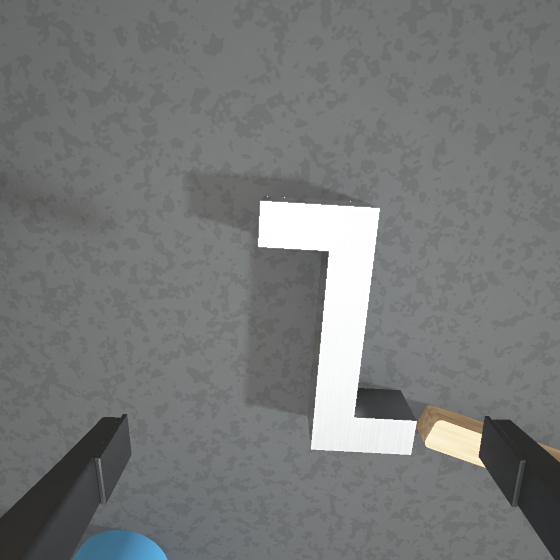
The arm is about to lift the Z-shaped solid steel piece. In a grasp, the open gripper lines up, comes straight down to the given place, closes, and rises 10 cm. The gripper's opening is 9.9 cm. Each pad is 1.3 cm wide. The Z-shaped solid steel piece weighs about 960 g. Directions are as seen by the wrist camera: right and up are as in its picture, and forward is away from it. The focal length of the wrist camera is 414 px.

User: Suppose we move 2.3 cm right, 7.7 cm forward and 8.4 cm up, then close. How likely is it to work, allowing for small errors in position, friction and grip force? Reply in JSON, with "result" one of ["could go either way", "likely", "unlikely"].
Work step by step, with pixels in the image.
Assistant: Open fingertips: (239, 193) and (450, 194)
Their height above the table: 2.1 cm
Way in: clear.
The fingers overlap it by 1.0 cm from their tips.
They meet a corner or a slope.
That's too steep for friction to hold.
Answer: {"result": "unlikely"}

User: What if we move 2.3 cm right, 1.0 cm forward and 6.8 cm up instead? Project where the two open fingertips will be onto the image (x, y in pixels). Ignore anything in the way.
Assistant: (215, 200) and (540, 201)

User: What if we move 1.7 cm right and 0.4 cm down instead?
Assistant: (190, 450) and (541, 452)

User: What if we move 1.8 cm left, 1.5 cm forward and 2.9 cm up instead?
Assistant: (91, 325) and (401, 327)

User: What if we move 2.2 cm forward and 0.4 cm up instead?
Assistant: (153, 398) and (448, 400)

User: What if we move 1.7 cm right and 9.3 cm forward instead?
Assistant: (229, 366) and (425, 367)
